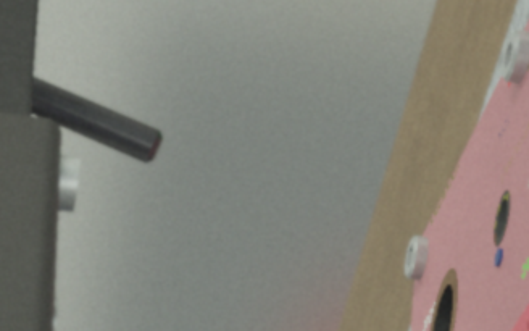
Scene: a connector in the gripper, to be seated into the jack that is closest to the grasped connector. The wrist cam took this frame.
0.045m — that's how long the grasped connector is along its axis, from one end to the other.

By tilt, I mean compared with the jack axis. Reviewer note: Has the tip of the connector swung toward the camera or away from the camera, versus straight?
The tip has swung 6.6° toward the camera.

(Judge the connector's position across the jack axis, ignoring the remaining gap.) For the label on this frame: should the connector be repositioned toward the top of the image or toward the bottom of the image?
Bottom

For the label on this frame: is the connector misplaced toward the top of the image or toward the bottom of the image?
Top

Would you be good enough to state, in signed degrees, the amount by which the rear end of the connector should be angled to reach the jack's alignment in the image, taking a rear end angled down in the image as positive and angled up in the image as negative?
+13.6°

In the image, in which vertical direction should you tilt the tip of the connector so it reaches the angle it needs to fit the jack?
Up

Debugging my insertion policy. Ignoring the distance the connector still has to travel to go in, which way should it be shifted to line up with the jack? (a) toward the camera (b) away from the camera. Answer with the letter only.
a
